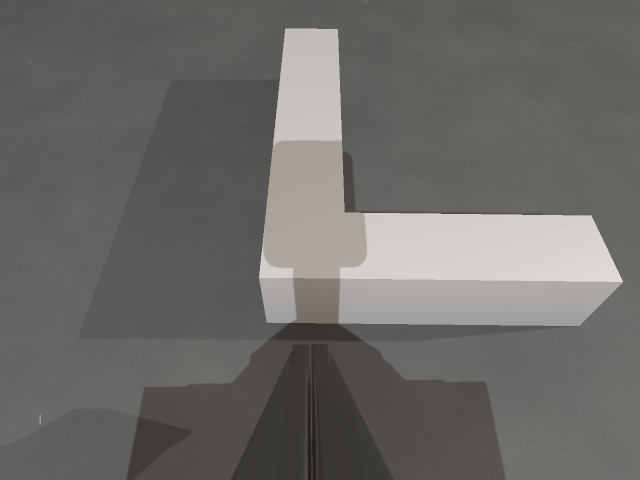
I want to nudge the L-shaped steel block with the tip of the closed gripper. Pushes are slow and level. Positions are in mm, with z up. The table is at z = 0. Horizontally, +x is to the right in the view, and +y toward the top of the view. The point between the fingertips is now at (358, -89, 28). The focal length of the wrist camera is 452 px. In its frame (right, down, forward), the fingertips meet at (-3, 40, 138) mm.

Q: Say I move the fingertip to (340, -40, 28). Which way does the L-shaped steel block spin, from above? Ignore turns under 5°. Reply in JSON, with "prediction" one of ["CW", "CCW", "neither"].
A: {"prediction": "CW"}
